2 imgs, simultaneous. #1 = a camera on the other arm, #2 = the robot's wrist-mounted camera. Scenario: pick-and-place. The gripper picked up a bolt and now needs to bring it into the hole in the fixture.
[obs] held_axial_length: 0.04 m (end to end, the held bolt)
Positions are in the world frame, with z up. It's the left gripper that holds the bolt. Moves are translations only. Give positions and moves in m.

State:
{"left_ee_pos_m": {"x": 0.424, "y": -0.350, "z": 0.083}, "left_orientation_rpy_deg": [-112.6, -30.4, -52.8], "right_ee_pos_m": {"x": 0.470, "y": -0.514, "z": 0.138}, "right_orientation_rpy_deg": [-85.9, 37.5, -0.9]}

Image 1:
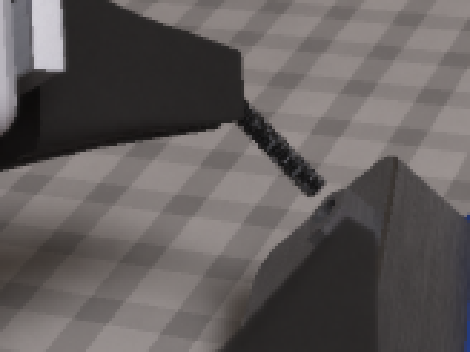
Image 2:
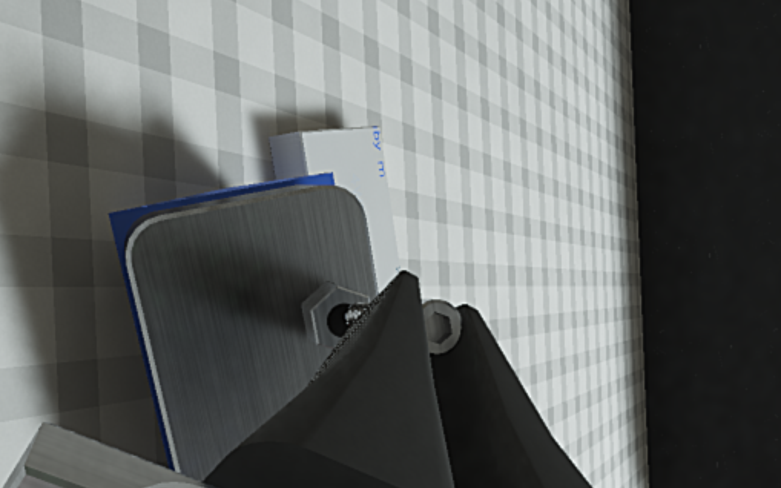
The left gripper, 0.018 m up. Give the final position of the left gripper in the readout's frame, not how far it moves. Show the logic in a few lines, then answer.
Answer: Now at {"x": 0.424, "y": -0.350, "z": 0.083}
Move by {"x": 0.000, "y": 0.000, "z": 0.018}
x: 0.424 + 0.000 = 0.424
y: -0.350 + 0.000 = -0.350
z: 0.083 + 0.018 = 0.101
Final answer: {"x": 0.424, "y": -0.350, "z": 0.101}
